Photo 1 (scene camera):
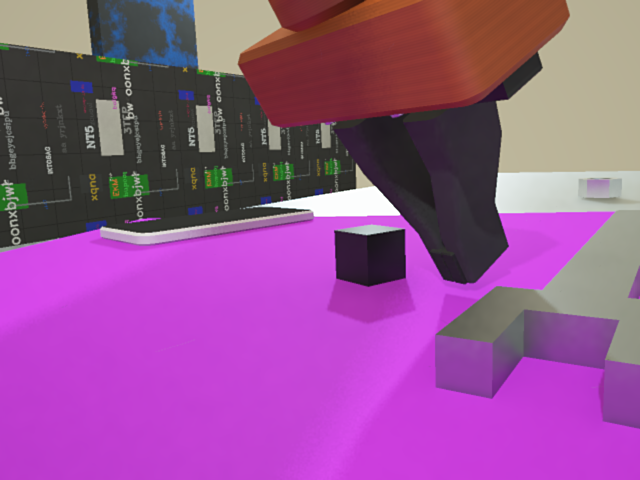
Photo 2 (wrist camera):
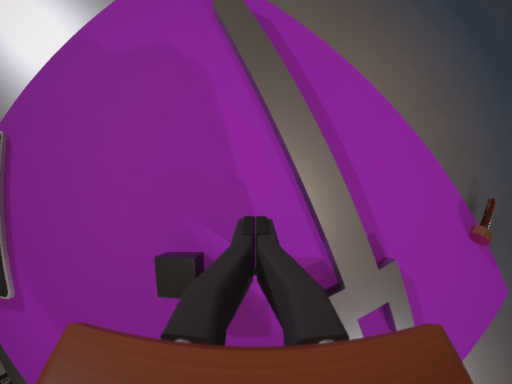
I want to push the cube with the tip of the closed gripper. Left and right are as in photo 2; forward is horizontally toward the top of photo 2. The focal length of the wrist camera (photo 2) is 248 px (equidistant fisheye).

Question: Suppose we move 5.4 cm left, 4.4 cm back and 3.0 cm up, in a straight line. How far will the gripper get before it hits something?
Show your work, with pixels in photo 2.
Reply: Path of the gripper's tip: (255, 238) to (134, 333)
Height above the table: 1.0 cm to 4.0 cm
After 2.7 cm, a finger hits the cube at (196, 294).
Answer: About 2.7 cm
